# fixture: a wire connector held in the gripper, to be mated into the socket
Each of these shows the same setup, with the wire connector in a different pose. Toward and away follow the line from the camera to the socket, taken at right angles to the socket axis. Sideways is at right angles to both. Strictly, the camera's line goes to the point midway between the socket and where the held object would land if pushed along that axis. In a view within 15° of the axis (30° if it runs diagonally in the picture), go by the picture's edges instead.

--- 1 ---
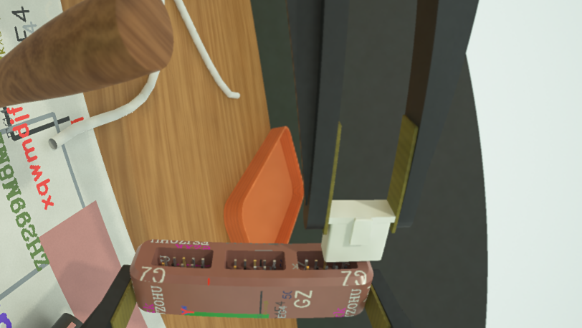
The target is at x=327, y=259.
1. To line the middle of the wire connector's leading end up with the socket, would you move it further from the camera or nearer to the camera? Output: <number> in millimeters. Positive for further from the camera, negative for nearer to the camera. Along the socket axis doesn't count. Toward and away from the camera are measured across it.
-3.6

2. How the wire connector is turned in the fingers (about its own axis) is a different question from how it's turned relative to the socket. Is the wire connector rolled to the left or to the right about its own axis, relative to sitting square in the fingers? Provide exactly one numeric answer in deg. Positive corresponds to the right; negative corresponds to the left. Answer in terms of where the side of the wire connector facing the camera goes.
0.0

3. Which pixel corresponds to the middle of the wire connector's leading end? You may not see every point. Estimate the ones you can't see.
x=350, y=253

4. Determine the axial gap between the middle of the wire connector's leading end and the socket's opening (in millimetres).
1.4

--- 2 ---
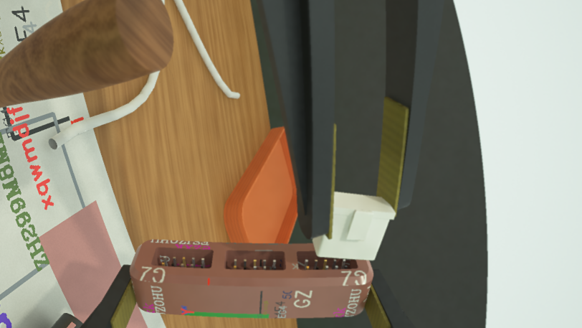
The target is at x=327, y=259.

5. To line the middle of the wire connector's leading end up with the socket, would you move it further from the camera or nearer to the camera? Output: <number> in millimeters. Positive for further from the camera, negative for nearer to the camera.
1.4

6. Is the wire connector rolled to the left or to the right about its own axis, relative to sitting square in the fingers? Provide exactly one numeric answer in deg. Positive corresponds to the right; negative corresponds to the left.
-16.6

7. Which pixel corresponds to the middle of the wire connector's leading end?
x=343, y=250

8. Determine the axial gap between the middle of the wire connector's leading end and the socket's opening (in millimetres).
5.8

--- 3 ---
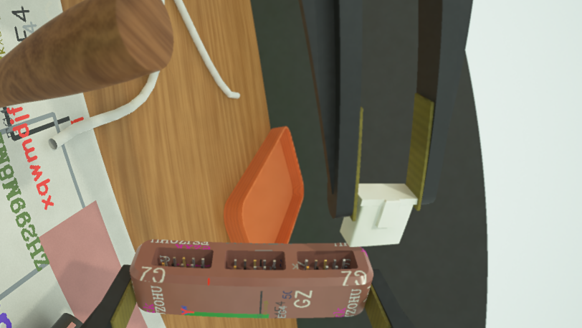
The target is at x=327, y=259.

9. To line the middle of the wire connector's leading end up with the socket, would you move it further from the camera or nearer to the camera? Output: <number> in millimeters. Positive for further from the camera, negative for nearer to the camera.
-6.8

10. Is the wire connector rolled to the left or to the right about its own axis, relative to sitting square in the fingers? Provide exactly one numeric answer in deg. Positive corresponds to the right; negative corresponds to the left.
4.5

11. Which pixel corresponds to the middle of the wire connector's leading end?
x=369, y=237

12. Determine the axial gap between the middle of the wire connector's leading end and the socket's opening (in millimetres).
6.2

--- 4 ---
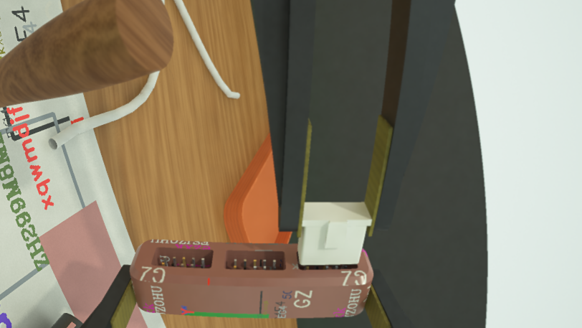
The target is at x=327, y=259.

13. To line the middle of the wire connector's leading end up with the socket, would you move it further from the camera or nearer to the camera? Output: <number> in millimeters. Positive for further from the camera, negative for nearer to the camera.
0.0

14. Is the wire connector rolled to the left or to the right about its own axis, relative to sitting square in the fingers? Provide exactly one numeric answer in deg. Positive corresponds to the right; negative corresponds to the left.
0.0

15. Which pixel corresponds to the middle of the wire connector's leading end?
x=327, y=256

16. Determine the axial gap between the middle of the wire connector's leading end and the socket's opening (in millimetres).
1.6

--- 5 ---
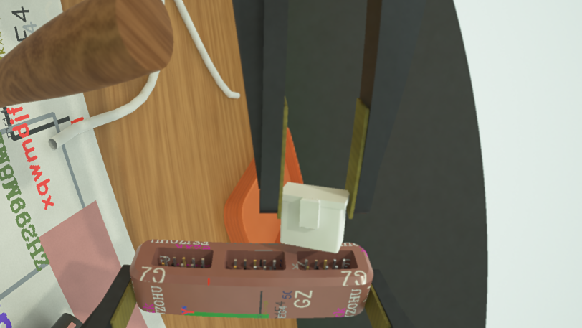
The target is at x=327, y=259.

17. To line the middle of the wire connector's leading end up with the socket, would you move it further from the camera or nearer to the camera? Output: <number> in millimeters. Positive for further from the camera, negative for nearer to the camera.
-2.1

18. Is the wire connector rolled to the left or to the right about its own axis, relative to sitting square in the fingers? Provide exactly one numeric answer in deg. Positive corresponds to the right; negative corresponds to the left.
-23.0

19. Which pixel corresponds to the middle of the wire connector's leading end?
x=311, y=241

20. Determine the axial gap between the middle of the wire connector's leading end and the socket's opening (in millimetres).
4.6

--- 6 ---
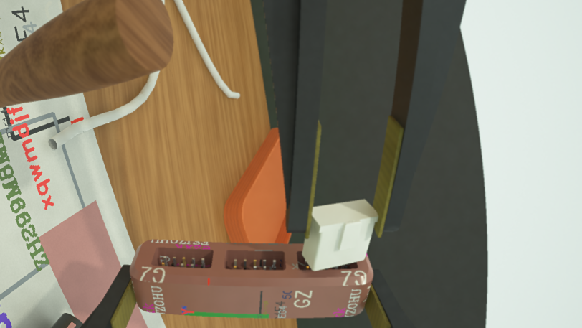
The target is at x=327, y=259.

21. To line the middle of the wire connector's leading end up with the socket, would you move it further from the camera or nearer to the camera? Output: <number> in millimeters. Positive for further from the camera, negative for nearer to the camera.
0.5

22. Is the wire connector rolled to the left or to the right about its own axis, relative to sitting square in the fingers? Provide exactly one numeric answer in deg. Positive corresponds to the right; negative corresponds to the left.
17.7

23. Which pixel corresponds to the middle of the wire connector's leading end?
x=333, y=257

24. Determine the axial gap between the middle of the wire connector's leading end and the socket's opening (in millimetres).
1.9

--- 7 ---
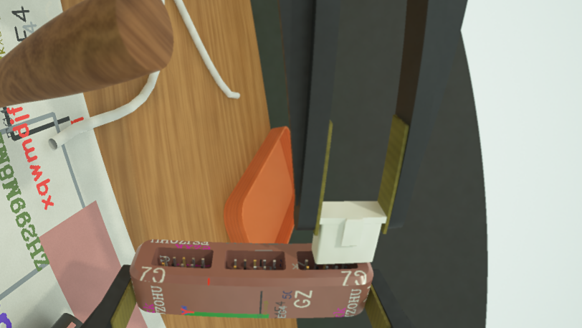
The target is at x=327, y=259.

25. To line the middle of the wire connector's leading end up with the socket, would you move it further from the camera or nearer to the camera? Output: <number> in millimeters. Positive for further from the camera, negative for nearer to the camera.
-1.8

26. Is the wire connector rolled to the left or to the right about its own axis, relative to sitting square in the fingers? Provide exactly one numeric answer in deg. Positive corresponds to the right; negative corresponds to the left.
0.0

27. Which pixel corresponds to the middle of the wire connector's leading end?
x=341, y=255

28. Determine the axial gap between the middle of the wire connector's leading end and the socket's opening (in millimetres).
1.3

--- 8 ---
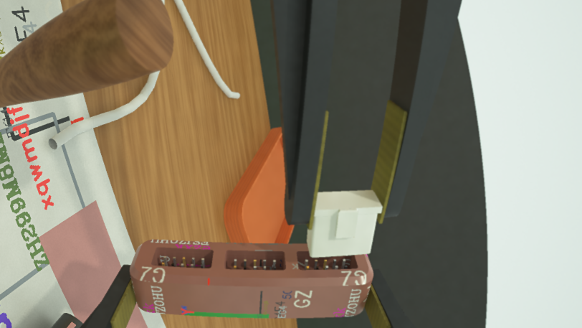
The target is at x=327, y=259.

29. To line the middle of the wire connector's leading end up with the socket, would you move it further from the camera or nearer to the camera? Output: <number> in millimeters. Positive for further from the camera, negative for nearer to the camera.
0.6

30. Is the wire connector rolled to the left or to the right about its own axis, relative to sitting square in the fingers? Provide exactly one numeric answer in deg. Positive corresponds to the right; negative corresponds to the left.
-7.1

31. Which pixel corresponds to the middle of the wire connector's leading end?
x=338, y=247

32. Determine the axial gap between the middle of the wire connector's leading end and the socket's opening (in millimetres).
6.0
